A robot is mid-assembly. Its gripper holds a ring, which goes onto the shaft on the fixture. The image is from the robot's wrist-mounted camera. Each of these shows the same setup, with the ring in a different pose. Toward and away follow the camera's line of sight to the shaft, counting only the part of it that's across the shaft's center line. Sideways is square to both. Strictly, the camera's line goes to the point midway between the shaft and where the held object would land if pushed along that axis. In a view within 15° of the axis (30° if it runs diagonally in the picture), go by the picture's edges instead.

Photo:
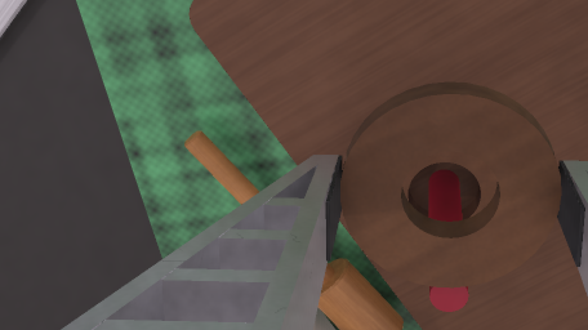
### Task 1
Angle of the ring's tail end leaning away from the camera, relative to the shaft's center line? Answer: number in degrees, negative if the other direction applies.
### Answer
0

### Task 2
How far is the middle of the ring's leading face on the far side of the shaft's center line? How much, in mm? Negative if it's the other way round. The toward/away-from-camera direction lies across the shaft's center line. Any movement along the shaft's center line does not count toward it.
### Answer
-24.6

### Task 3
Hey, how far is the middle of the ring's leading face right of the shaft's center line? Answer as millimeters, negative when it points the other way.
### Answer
+1.2

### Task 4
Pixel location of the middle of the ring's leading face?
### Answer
(449, 180)

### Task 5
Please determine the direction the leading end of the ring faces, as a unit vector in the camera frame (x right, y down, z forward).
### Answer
[0.00, -0.40, 0.92]

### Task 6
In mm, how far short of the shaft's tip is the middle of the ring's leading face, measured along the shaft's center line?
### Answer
0.9 mm

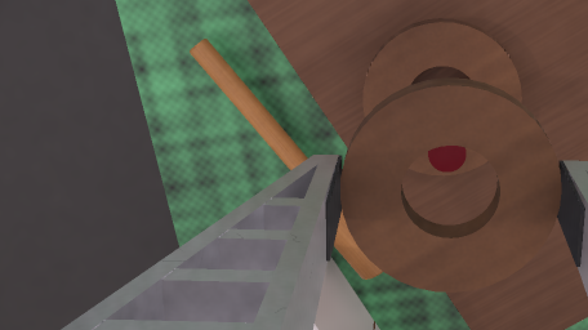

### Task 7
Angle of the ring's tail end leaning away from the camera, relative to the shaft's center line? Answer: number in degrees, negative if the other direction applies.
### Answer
0

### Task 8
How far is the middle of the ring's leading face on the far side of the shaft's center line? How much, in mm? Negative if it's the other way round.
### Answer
0.0

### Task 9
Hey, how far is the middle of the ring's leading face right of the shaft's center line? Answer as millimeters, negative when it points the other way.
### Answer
0.0

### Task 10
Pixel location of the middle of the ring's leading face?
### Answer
(449, 180)

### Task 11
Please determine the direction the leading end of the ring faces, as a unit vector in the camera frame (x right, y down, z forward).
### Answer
[0.00, -0.27, 0.96]

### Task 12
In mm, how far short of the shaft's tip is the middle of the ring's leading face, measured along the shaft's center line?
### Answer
13.9 mm

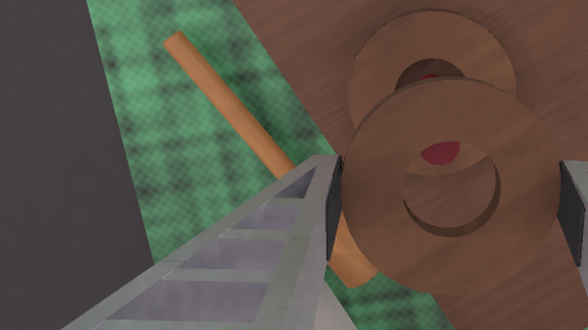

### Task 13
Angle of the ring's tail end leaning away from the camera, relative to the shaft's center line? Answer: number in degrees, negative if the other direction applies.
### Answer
-5

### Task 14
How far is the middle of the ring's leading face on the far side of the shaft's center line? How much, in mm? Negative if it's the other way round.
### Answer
+5.6

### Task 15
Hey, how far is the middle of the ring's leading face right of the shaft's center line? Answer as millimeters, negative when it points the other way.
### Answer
+0.7

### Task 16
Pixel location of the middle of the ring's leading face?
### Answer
(448, 181)

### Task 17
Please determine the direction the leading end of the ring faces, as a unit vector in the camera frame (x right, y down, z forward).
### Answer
[-0.07, -0.15, 0.99]

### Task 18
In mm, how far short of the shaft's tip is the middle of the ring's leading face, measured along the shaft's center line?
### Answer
3.2 mm

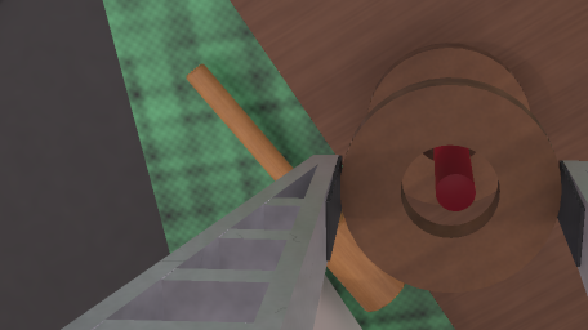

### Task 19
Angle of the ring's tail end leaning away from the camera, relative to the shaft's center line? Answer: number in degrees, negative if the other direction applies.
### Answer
-1

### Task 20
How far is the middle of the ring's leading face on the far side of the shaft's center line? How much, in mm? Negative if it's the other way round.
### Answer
-4.3

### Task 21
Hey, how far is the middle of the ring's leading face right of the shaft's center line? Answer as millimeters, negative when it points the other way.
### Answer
-0.8

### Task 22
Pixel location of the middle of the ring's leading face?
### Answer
(450, 181)

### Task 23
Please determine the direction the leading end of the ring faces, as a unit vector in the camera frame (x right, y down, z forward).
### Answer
[0.03, -0.26, 0.97]

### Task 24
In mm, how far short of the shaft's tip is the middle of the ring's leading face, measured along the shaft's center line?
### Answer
5.0 mm

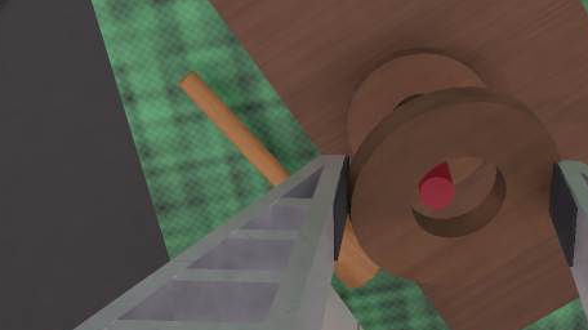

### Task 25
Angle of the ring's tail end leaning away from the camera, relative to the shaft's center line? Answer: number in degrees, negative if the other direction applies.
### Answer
+12

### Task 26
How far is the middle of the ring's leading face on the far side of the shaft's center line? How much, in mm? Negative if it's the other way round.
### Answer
-13.8

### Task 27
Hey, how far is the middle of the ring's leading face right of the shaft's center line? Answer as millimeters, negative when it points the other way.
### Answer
+3.0

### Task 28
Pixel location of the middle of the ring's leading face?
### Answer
(450, 179)

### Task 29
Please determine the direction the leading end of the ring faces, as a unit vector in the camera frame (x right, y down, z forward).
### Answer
[-0.25, -0.49, 0.84]

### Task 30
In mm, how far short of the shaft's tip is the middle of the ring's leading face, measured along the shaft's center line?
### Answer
23.6 mm

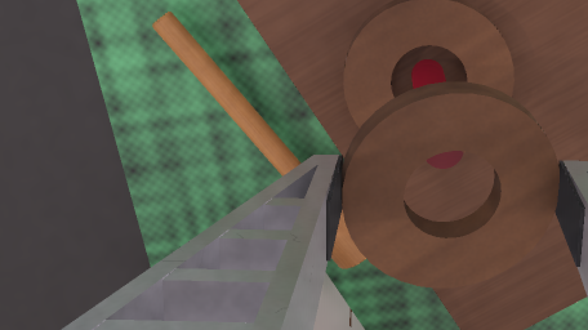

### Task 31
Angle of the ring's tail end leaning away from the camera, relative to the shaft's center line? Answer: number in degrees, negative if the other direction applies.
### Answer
+4

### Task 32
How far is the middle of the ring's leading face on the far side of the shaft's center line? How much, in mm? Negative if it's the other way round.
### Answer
+4.7

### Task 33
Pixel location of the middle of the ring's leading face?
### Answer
(447, 180)

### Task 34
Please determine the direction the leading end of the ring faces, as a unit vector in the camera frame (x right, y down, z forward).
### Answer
[-0.14, -0.39, 0.91]

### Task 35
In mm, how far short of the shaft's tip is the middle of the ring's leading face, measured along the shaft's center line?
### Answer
2.4 mm

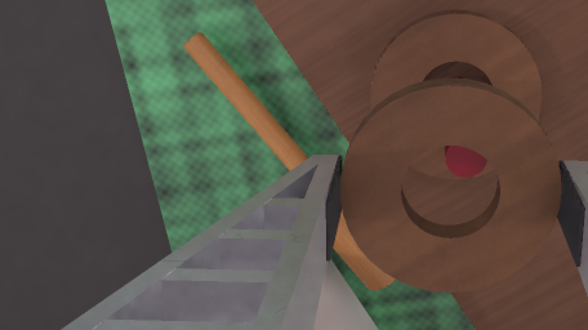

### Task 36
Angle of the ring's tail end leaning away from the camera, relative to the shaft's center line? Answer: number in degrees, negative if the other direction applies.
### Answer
0

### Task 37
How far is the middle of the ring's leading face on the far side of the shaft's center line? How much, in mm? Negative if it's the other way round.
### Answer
+3.6

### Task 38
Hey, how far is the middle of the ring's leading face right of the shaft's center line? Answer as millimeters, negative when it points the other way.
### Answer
-3.4

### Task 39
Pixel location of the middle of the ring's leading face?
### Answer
(449, 180)

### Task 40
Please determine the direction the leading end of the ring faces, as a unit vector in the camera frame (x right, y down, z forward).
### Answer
[0.00, -0.27, 0.96]

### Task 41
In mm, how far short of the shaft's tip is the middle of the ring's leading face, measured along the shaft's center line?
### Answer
0.3 mm

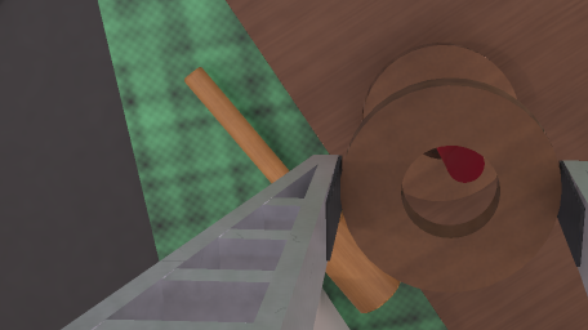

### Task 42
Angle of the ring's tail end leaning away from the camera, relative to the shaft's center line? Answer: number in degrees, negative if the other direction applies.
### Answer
+3

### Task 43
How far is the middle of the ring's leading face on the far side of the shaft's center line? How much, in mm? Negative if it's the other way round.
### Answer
-2.4

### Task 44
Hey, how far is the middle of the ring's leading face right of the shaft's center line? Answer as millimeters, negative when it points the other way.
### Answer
-3.9

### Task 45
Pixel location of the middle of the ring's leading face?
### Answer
(449, 180)

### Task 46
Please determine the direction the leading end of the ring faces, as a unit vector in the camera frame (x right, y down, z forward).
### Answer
[0.00, -0.27, 0.96]

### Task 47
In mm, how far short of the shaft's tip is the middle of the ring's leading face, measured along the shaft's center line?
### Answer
12.6 mm
